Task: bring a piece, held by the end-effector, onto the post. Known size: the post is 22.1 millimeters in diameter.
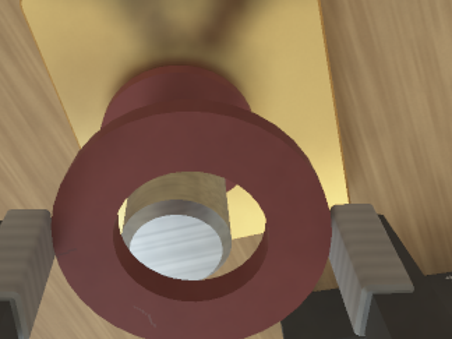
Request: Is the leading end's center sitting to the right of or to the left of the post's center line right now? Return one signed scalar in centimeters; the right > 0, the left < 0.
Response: 0.27
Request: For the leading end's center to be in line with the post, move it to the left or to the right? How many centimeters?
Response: left, 0.27 cm
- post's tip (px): (176, 251)
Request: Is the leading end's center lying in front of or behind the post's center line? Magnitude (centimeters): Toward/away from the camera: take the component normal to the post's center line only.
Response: in front, 1.85 cm
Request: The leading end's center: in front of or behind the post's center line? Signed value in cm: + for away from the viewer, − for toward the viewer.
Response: -1.85
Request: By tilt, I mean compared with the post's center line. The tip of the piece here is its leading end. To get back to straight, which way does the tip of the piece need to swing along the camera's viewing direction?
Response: Toward the camera
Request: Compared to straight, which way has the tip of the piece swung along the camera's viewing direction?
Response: Away from the camera
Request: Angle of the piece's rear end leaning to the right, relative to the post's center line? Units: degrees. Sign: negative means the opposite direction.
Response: -2
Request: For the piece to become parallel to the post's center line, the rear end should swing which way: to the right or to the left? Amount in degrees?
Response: right, 2°
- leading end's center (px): (191, 220)
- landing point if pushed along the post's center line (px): (191, 173)
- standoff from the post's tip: 1.25 cm
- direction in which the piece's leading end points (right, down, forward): [0.02, -0.34, 0.94]
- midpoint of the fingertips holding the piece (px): (191, 228)
